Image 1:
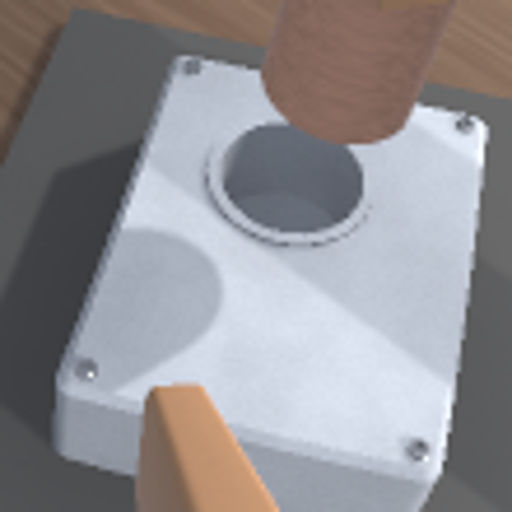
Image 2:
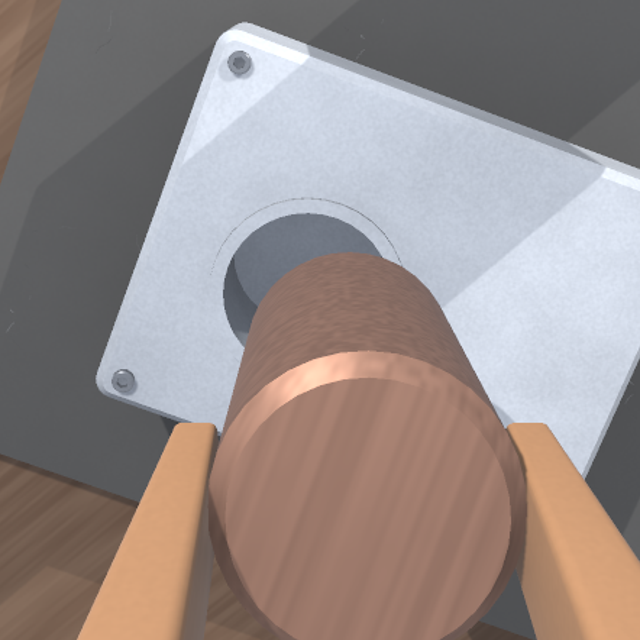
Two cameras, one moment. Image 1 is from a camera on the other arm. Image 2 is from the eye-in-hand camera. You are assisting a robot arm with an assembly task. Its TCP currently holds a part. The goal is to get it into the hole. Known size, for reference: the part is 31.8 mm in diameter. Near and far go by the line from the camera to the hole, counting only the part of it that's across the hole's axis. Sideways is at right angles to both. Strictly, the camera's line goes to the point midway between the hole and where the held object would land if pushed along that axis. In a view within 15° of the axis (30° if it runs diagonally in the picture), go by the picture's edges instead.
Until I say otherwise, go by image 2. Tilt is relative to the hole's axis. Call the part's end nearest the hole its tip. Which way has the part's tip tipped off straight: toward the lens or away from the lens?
Away from the lens, by 6°.

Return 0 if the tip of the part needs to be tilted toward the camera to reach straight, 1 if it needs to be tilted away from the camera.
0

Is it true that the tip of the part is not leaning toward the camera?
Yes

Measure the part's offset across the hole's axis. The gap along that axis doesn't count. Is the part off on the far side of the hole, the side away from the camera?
No

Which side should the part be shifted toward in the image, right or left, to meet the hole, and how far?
Left, 6.7 mm

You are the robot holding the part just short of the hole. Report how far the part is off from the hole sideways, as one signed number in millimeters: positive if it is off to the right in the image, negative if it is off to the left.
+6.7 mm

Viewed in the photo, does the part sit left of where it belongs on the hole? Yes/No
No
